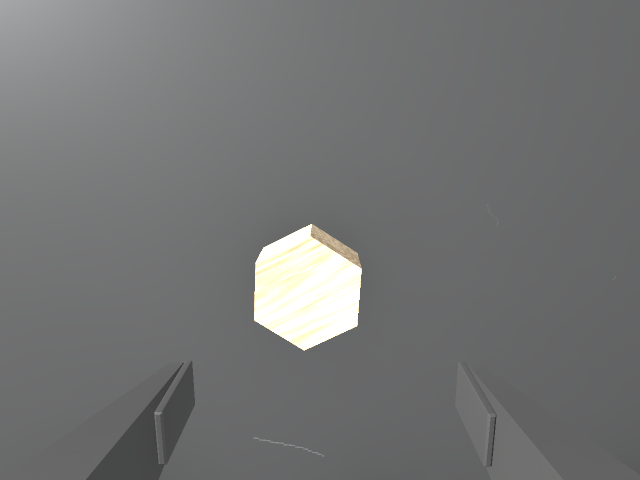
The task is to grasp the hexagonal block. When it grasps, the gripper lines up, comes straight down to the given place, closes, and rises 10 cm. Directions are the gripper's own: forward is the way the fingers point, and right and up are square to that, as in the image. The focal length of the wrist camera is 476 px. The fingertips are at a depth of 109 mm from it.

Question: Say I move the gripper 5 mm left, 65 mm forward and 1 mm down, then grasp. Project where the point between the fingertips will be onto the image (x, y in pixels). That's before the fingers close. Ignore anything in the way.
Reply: (310, 291)

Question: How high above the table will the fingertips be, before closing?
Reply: 15 mm

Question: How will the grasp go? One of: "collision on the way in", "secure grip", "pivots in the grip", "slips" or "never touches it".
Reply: secure grip
